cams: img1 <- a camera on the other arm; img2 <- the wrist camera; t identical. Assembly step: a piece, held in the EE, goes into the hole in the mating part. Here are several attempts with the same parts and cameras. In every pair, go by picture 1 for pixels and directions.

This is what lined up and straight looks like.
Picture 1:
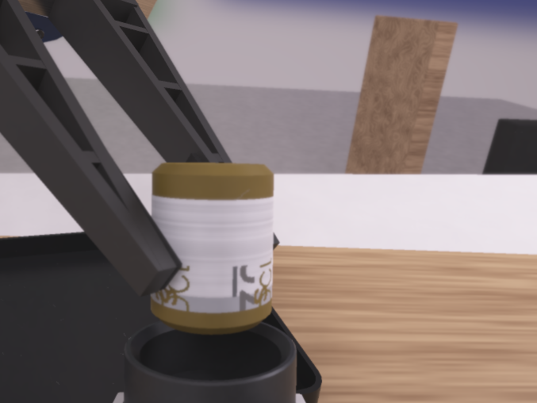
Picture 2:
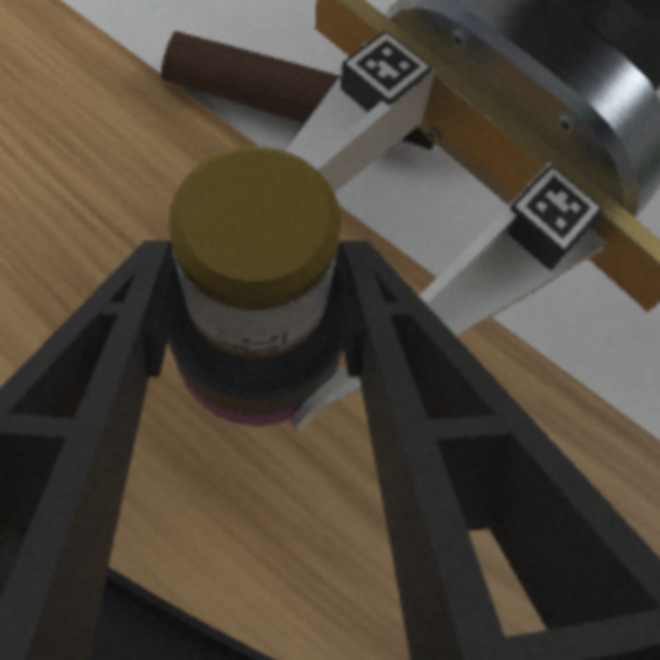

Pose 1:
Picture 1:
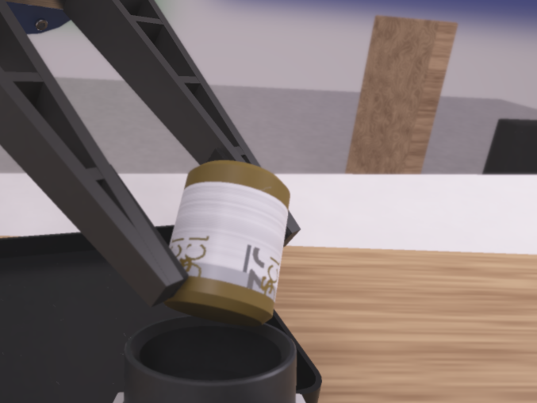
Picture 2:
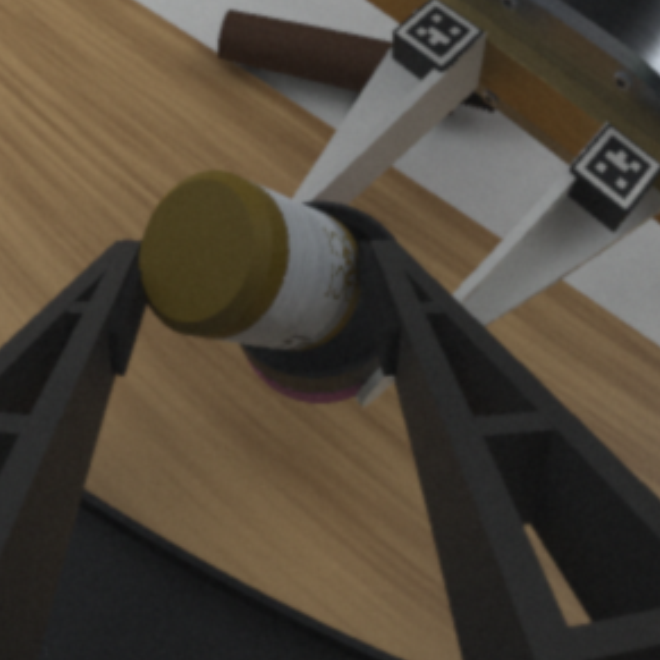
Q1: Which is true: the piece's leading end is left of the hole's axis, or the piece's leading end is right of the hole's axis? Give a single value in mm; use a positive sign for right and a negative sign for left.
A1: 0.4
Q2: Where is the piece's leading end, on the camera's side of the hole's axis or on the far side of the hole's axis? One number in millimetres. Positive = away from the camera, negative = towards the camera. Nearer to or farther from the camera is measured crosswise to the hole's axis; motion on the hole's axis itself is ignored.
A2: 2.3
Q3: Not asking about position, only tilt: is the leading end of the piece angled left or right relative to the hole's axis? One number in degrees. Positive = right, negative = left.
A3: -11
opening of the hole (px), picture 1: (210,342)
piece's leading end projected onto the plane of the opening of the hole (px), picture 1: (212,338)

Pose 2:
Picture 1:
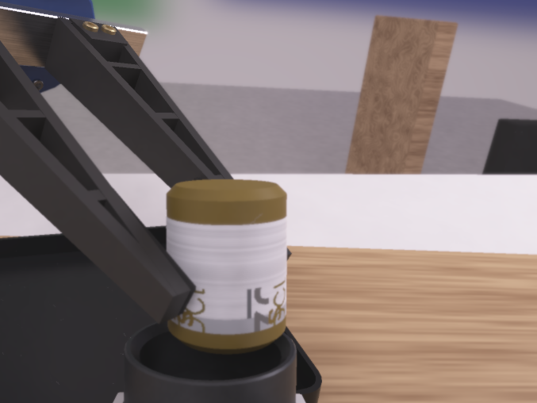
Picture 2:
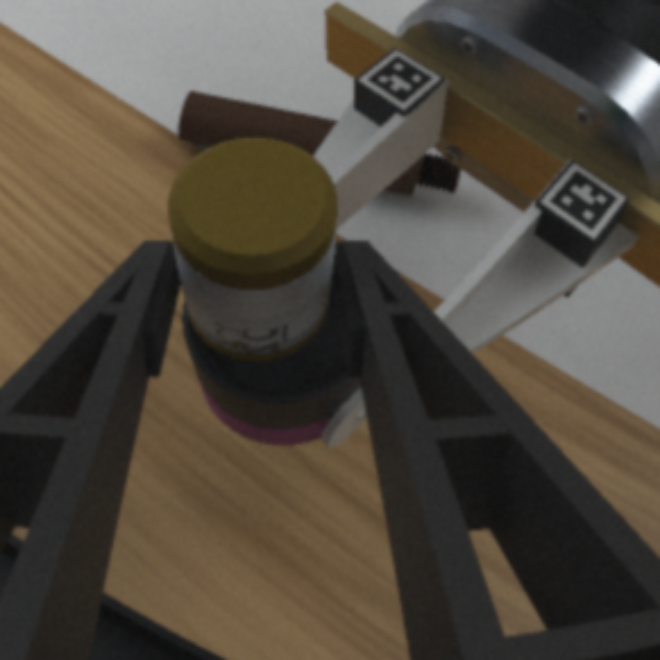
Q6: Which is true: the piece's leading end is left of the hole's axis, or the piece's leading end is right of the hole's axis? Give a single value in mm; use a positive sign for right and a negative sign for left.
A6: 3.6
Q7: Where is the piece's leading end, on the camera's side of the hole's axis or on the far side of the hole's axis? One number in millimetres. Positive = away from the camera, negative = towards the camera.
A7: 2.4
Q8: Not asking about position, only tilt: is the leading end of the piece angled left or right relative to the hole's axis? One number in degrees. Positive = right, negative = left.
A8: 1
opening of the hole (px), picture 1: (210,342)
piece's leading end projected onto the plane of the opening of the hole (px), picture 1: (226,338)

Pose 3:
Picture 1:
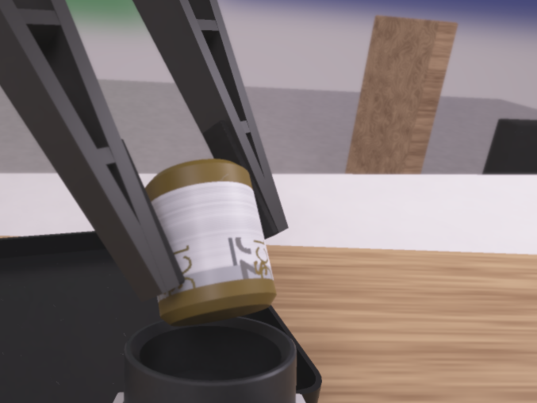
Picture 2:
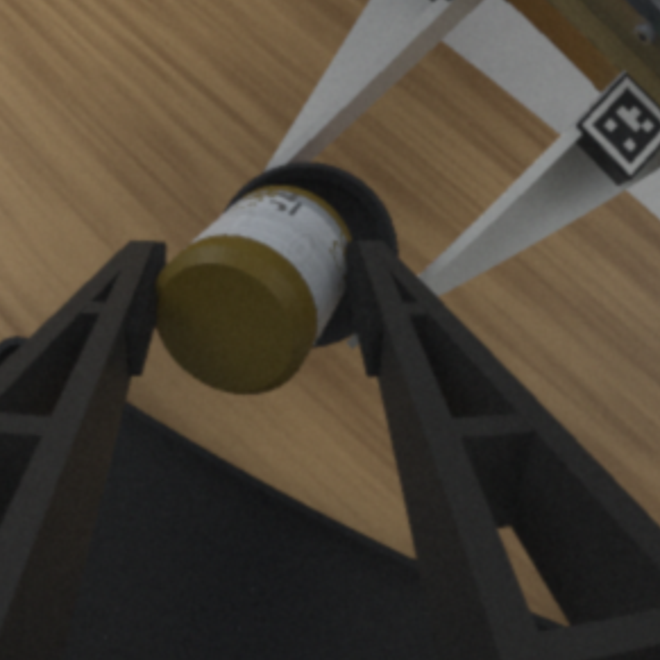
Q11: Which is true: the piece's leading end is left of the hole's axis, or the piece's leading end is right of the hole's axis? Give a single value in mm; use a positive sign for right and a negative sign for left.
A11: 2.1
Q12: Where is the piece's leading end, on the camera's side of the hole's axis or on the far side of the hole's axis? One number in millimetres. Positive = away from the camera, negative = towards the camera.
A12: 0.9
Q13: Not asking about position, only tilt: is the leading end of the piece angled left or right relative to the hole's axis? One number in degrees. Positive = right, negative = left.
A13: 11
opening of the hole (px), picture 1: (210,342)
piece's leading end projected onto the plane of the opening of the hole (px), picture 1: (220,341)

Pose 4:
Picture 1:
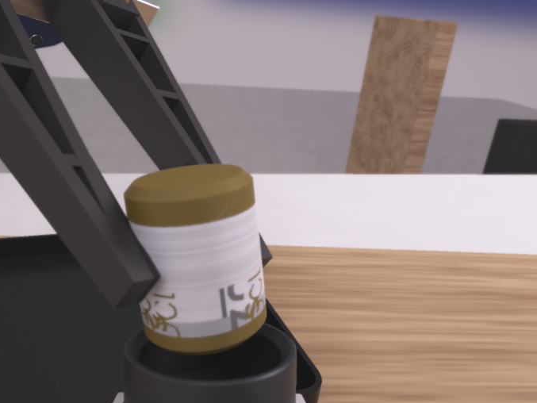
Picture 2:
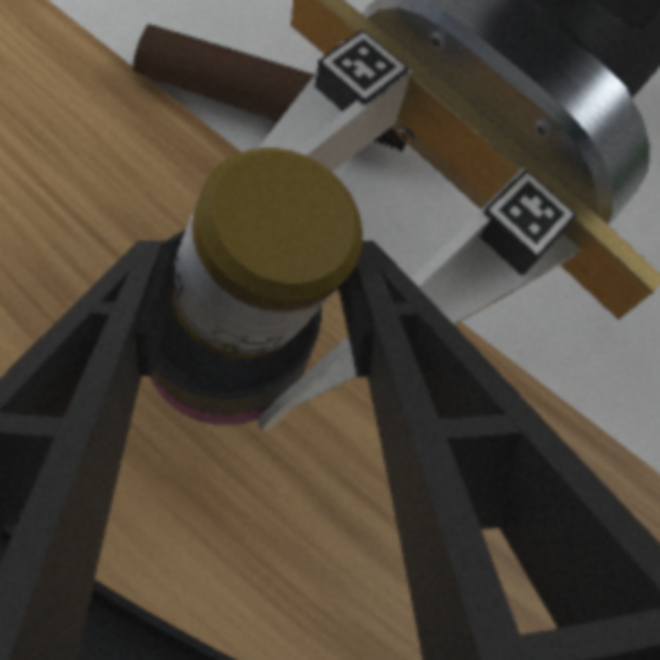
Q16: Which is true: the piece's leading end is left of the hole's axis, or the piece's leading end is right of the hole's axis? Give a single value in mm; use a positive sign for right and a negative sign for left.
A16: -1.0
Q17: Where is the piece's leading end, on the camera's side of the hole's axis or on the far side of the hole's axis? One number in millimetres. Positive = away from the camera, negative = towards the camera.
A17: -1.8
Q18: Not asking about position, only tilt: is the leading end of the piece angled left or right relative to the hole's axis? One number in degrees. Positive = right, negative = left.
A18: 7
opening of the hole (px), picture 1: (210,342)
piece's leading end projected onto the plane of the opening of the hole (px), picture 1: (206,345)
